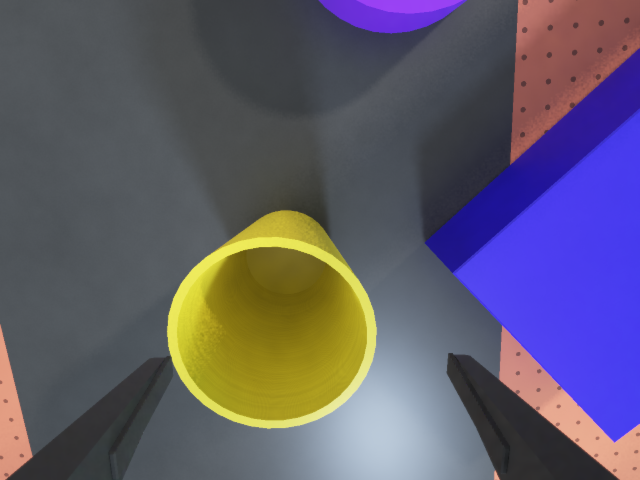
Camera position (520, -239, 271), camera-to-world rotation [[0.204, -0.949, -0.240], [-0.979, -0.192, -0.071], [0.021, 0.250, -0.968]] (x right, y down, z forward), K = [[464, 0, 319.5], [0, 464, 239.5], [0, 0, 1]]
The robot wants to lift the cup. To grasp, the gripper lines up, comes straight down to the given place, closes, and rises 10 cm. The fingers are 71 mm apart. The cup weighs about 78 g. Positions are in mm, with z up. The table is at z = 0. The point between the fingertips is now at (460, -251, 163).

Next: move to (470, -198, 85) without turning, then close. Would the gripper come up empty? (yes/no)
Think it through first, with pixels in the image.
Open fingertips: (99, 224) and (274, 223)
Their height above the table: 85 mm
Way in: a finger hits the cup at (272, 238).
Answer: yes
